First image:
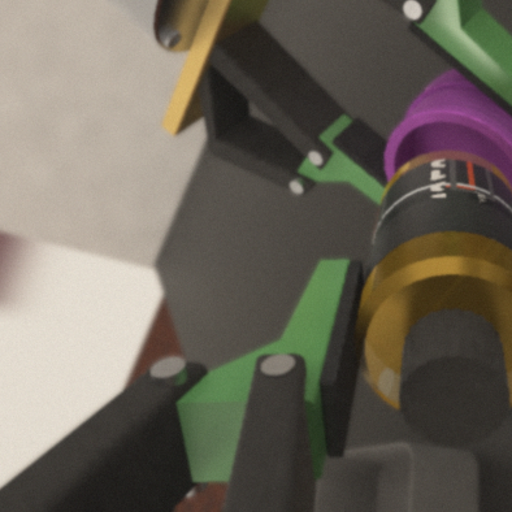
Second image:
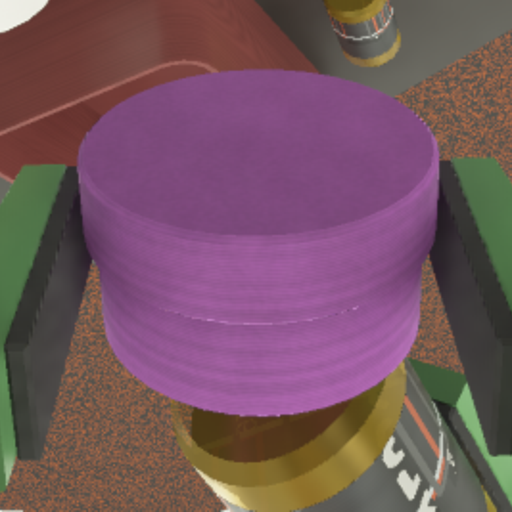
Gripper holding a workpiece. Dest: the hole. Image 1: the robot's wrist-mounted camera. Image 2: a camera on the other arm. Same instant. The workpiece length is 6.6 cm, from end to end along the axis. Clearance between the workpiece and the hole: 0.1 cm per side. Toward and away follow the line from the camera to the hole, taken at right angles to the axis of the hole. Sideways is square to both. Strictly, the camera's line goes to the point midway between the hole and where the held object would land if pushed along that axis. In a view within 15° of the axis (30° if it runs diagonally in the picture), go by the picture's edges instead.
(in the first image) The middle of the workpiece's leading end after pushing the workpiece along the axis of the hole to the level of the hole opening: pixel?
(465, 186)
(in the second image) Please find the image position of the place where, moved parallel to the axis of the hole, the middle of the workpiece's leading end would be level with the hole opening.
(269, 292)
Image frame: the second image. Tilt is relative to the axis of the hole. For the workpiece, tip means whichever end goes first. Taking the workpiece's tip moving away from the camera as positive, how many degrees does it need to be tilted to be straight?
12°
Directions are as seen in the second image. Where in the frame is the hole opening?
(260, 304)
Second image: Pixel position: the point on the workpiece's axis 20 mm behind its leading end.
(327, 443)
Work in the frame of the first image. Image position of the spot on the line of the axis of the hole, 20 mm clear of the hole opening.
(422, 229)
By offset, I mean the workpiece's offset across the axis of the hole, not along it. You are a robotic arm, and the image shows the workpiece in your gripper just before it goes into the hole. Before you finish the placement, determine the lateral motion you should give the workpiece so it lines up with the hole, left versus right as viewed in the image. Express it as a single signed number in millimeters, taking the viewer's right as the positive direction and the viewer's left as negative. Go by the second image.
-1.2 mm
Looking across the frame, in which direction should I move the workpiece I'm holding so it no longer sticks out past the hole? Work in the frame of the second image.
To the left.
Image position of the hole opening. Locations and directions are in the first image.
(455, 182)
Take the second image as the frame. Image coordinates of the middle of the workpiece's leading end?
(270, 362)
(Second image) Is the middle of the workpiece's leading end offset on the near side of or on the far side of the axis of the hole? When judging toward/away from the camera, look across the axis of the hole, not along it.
Far side
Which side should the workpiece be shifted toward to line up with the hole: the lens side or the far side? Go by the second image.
the lens side
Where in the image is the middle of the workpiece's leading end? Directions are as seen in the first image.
(448, 211)
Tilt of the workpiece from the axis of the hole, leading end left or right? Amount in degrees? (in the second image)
24° left
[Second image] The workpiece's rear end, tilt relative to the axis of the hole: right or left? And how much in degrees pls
24° right
